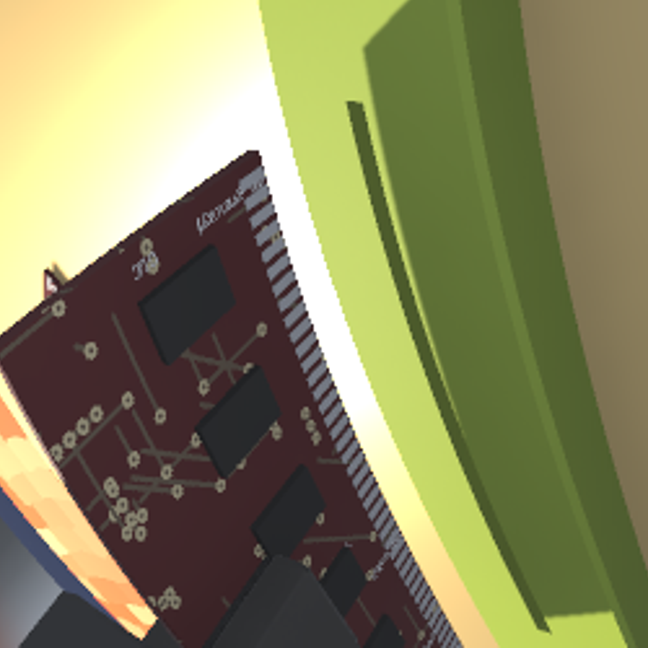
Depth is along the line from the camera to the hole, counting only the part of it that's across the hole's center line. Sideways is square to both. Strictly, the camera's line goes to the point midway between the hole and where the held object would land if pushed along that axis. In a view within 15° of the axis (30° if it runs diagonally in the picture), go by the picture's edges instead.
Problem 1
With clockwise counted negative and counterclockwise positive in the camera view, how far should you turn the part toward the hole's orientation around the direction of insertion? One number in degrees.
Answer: +2°
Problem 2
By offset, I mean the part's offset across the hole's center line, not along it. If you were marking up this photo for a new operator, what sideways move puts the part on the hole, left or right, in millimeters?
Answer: Right, 5.4 mm
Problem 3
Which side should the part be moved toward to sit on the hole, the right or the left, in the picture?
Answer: right
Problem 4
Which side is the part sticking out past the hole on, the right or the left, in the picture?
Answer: left
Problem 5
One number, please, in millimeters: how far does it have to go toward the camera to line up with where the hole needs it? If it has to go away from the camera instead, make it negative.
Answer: +6.3 mm
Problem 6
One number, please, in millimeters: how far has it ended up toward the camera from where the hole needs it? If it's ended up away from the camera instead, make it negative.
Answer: -6.3 mm
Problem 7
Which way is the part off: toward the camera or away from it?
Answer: Away from the camera, 6.3 mm.
